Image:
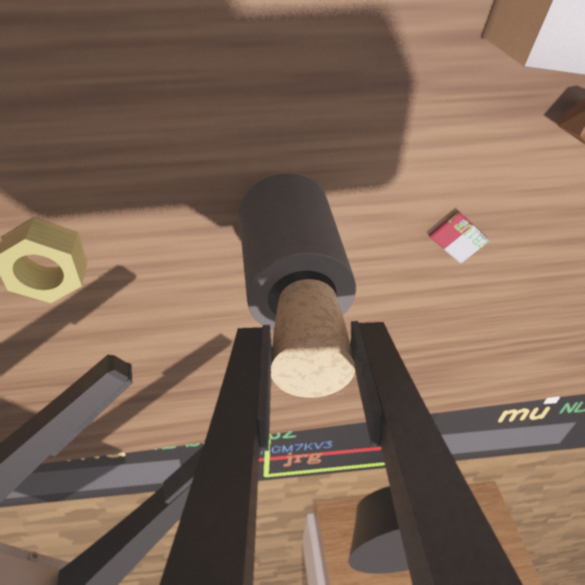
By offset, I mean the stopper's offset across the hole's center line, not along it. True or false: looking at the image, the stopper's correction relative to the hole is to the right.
False
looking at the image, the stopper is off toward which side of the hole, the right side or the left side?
the right side
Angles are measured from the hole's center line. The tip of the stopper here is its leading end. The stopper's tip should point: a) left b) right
a
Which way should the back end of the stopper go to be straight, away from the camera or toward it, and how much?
Away from the camera, 3 degrees.
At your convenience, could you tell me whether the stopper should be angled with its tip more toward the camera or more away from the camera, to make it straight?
Toward
